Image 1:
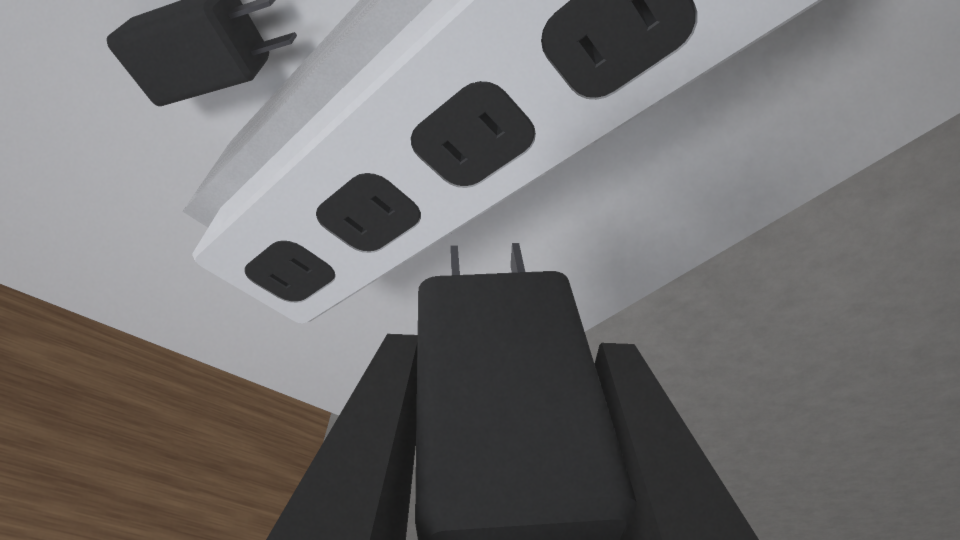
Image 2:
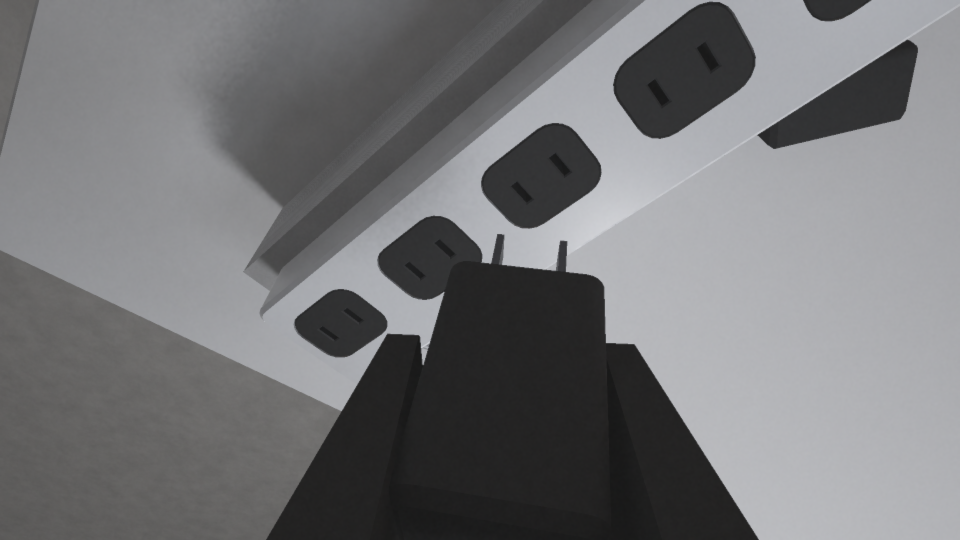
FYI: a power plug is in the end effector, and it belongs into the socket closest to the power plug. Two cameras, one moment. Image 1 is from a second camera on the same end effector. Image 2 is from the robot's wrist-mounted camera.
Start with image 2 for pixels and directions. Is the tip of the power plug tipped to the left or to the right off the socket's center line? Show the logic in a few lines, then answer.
Tip at (531, 248)
50 mm back along its center line: (501, 480)
If it were straight, that would be at (555, 466)
The difference has a component of 57.5 px to the left
At about 7.46 px/mm, that's 57.5 / 7.46 = 7.7 mm
Its tail end leans asin(7.7 / 50) = 9° that way, so its tip points to the right
Final answer: right

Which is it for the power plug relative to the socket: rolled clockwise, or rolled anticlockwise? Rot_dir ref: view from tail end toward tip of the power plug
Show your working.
Across its tip, its midline runs from (496, 244) to (565, 251)
Matched to the socket, that would run from (504, 262) to (559, 232)
So it's rolled about 42° clockwise
Final answer: clockwise

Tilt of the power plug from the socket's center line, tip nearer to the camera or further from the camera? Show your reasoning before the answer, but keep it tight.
If it were straight, the power plug would be seen about 35° from end-on
It's seen about 40° from end-on
Its tail end leans 40 - 35 = 5° further from the camera, so its tip points nearer to the camera
Final answer: nearer

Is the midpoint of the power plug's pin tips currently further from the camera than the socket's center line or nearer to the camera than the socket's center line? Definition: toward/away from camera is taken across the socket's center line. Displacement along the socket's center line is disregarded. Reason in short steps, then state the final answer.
Image 2: tip at (531, 248), socket at (540, 179)
Image 1: tip at (484, 254), socket at (472, 139)
Let g be the gap along the axis, d the offset away from image 2's camera, and s the offset to the right in image 2
s ≈ -4.4 mm
In image 2 it looks 13.5 mm out along the axis: 0.47 g + 0.88 d + 0.03 s = 13.5
In image 1 it looks 23.1 mm out along the axis: 0.55 g - 0.8 d + 0.25 s = 23.1
Solving: g = 37.4 mm, d = -4.5 mm
Final answer: nearer
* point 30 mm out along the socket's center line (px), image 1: (462, 216)
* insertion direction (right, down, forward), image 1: [0.08, -0.73, 0.68]
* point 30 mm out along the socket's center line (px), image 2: (551, 242)
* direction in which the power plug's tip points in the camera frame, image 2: [0.17, -0.67, 0.73]
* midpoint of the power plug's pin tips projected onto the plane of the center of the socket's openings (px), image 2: (521, 166)
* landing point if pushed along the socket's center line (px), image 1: (492, 151)
